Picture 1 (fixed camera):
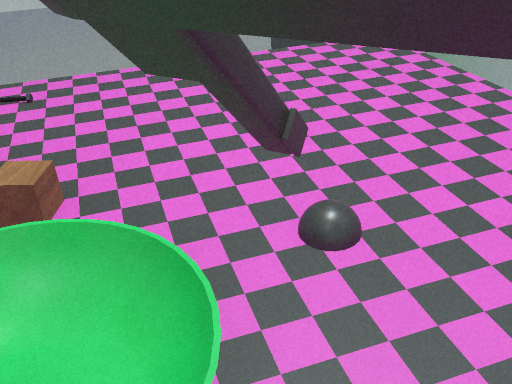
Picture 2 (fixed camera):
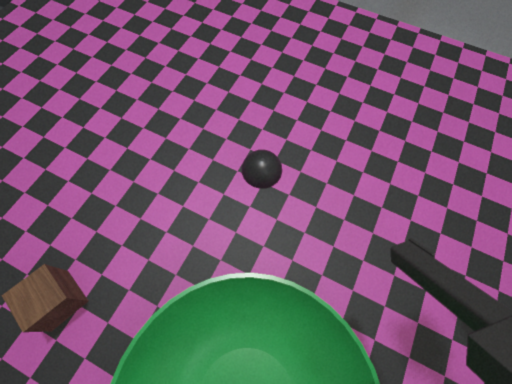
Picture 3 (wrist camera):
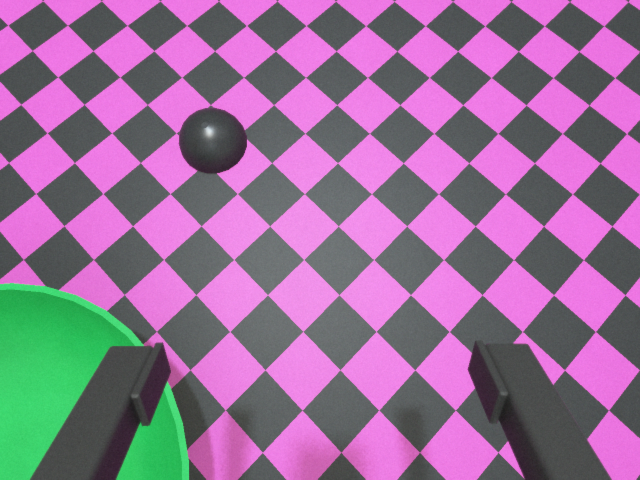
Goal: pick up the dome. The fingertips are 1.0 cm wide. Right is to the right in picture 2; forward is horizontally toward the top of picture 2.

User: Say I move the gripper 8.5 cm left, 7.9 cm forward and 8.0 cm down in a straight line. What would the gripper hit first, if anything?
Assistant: Nothing
